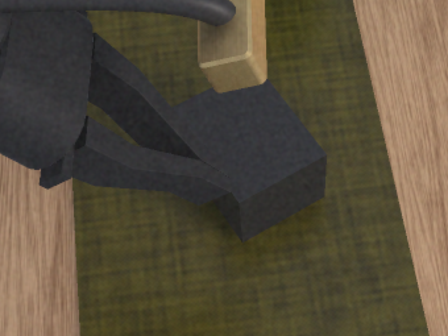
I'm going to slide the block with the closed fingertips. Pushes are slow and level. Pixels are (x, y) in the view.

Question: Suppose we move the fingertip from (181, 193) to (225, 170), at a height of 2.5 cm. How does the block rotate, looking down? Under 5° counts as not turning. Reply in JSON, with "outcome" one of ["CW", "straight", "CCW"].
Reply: {"outcome": "straight"}
